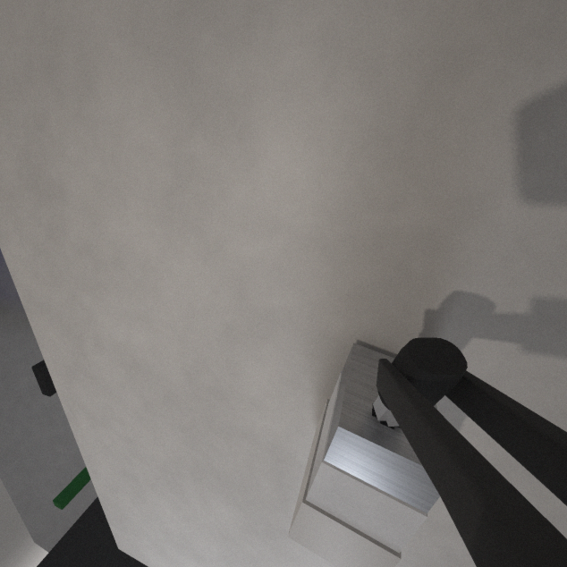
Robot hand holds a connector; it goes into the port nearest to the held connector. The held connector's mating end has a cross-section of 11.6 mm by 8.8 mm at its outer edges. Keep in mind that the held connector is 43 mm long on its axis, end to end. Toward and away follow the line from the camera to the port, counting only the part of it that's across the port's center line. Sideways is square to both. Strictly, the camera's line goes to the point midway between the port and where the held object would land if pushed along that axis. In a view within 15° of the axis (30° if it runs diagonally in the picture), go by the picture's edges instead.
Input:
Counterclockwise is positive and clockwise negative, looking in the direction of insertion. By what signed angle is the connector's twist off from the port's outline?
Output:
+26°
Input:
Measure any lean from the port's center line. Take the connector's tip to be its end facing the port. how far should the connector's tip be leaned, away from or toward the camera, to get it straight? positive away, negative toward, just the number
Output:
-19°
